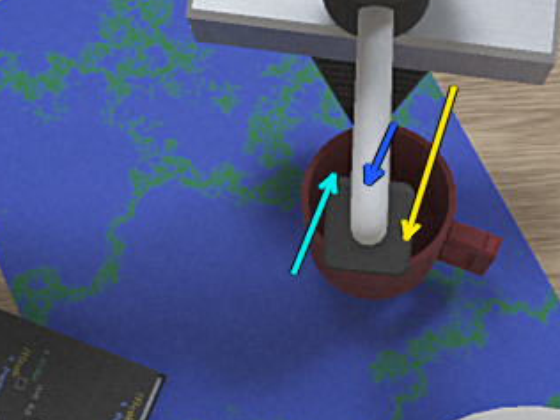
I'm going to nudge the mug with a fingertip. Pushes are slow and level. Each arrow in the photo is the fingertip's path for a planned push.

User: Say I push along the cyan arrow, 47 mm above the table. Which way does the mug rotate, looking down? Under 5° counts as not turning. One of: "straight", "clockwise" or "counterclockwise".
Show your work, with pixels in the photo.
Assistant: The push goes from (293, 272) to (333, 175).
In the photo, it goes mostly up.
The center of mass is at (385, 223). Projected to the push's height, it's at (386, 217).
The push's line passes left of the center of mass.
Pushing up, left of the center of mass, turns it clockwise.
Answer: clockwise
